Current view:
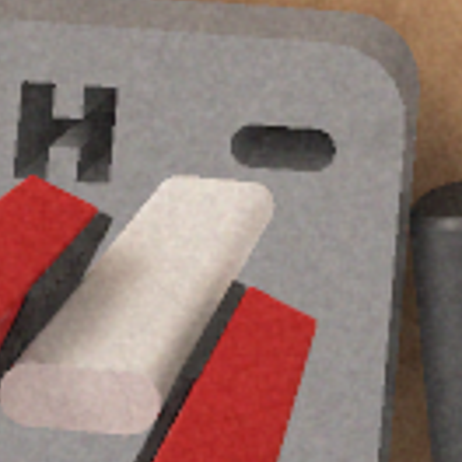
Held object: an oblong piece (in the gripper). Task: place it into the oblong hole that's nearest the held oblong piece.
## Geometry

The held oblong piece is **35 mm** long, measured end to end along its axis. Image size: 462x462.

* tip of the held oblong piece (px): [215, 202]
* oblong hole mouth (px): [283, 148]
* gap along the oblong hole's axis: 20.4 mm
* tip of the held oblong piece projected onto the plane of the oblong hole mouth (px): [262, 136]
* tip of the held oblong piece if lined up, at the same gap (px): [239, 216]
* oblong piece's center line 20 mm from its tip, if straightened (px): [152, 291]

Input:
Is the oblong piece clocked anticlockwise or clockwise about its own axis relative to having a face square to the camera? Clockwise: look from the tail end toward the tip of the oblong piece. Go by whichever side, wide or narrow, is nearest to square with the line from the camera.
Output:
anticlockwise

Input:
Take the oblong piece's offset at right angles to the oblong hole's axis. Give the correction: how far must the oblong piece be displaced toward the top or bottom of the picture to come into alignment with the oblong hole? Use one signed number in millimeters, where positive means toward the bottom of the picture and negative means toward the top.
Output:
+1.5 mm

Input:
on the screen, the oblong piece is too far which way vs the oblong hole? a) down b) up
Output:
b

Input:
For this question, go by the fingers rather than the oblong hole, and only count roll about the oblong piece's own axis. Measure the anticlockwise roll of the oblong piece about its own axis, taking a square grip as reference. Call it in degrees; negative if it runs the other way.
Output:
21.7

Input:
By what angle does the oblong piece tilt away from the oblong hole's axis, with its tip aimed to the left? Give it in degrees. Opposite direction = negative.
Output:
-1.1

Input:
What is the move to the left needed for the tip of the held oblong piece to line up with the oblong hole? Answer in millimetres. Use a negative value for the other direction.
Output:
-2.6

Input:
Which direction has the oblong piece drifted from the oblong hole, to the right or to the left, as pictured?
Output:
It has drifted to the left.

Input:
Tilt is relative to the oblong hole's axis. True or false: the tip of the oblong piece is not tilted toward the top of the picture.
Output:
False
